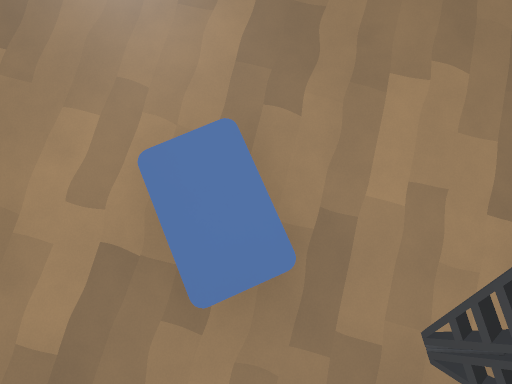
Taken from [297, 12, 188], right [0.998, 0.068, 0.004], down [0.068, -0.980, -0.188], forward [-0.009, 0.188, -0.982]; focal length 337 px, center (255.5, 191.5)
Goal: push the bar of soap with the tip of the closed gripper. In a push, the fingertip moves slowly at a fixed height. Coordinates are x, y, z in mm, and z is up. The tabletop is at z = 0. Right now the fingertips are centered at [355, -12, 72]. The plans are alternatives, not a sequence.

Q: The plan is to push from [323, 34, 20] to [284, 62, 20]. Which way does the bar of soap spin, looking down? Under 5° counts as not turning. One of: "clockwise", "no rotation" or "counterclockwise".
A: counterclockwise

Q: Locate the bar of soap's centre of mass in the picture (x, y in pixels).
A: [217, 211]

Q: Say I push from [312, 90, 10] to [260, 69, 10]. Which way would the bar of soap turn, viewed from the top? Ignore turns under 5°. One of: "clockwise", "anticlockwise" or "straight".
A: anticlockwise

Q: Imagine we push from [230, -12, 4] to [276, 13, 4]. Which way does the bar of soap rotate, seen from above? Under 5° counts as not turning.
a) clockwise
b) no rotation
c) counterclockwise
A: c

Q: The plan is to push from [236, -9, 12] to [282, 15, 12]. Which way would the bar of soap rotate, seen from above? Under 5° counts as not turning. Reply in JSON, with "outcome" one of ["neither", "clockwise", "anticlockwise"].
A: {"outcome": "anticlockwise"}
